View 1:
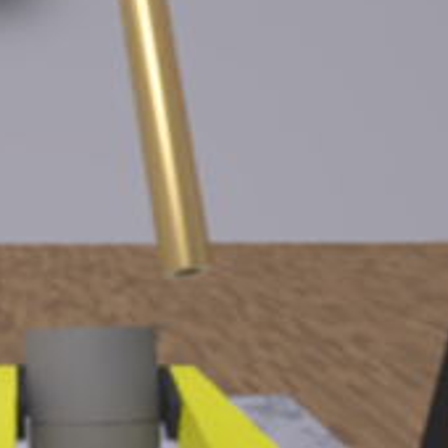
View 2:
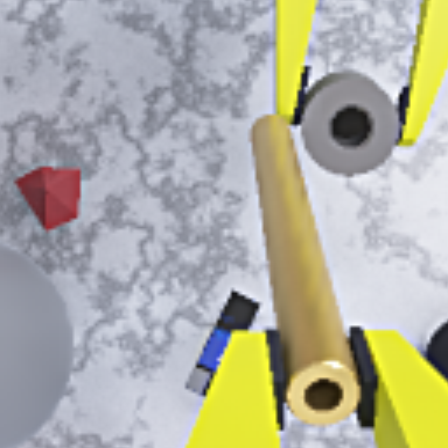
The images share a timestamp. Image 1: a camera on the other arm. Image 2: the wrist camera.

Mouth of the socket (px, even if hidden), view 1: [90, 330]
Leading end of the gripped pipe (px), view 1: [187, 272]
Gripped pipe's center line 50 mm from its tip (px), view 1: [150, 49]
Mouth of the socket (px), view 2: [350, 128]
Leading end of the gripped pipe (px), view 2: [270, 134]
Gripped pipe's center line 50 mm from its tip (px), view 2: [284, 203]
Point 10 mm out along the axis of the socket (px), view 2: [353, 134]
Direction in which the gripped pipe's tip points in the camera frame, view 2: [0.00, -0.44, 0.90]
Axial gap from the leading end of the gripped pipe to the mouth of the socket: 11.5 mm
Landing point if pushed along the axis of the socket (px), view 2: [270, 127]
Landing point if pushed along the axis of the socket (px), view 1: [189, 328]

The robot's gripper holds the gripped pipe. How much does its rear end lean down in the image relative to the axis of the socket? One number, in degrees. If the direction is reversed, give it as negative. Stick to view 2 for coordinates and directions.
+8

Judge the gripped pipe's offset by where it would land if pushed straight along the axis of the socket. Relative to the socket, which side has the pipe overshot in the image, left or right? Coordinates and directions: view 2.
Left

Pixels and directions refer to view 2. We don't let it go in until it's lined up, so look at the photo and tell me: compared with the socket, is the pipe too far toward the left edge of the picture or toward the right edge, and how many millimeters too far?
Toward the left edge, 21.0 mm
